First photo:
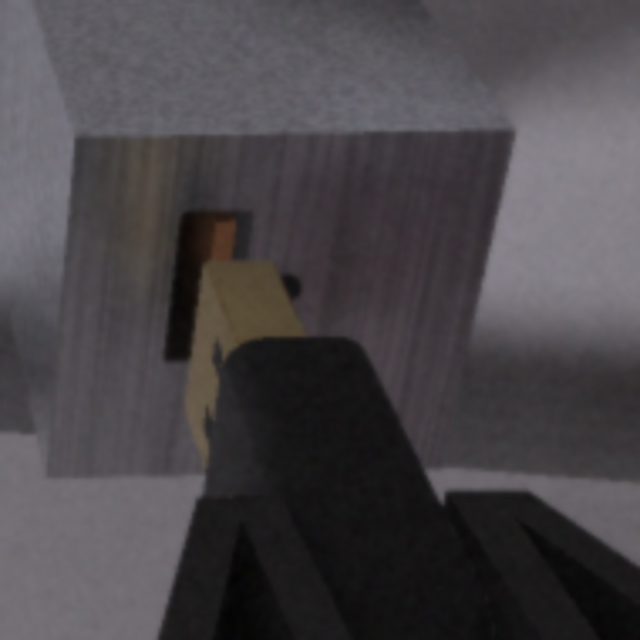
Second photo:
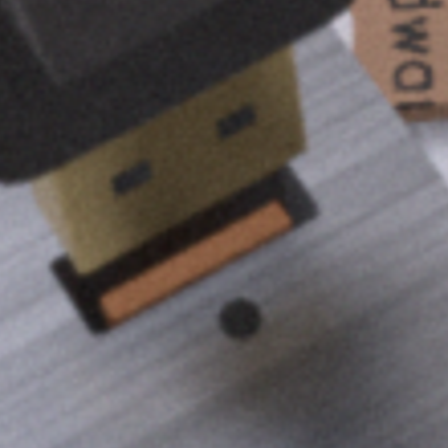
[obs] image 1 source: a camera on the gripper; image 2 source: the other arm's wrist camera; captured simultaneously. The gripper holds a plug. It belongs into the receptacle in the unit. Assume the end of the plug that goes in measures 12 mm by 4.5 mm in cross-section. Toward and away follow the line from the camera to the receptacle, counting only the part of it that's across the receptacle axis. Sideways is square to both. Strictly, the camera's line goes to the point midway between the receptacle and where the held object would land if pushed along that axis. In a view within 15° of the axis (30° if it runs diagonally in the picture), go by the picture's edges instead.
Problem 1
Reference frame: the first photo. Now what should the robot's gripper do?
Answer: It's lined up and straight, so guide it straight in.
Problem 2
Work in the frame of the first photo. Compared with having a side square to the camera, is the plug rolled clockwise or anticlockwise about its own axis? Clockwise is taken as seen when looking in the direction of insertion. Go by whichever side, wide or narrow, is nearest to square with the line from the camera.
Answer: Clockwise
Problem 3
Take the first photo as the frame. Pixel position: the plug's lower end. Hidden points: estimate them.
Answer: (227, 335)
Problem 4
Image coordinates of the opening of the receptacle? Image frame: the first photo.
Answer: (207, 288)
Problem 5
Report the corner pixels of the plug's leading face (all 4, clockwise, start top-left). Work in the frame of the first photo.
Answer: (202, 259), (273, 258), (250, 408), (183, 409)
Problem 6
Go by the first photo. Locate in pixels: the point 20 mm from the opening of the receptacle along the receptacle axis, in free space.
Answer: (286, 488)
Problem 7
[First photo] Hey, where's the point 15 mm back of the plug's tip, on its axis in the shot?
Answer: (289, 492)
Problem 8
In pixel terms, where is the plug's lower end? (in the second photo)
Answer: (173, 178)
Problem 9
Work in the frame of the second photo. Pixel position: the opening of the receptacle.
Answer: (185, 238)
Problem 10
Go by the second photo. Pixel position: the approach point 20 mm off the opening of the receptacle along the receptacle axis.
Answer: (131, 3)
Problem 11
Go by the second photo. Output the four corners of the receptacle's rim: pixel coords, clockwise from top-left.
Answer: (45, 262), (272, 139), (324, 213), (94, 340)
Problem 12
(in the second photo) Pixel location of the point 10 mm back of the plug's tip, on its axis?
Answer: (147, 60)
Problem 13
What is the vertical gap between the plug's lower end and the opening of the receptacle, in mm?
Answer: 5.5
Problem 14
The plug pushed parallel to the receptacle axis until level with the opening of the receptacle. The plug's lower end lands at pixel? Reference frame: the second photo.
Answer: (187, 237)
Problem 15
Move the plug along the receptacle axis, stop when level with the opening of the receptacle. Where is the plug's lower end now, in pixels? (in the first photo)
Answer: (208, 286)
